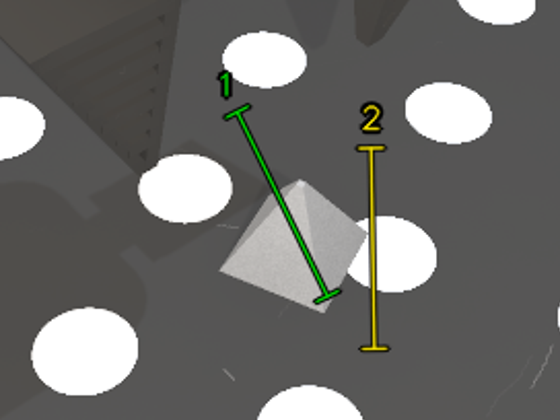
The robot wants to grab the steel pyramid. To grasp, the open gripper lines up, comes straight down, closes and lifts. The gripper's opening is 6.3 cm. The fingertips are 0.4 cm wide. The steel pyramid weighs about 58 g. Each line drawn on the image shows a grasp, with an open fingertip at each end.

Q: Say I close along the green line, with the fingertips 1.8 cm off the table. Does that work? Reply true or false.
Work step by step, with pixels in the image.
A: Open fingertips: (237, 111) and (327, 296)
Way in: clear.
The fingers overlap it by 0.6 cm from their tips.
They meet a corner or a slope.
That's too steep for friction to hold.
Answer: false
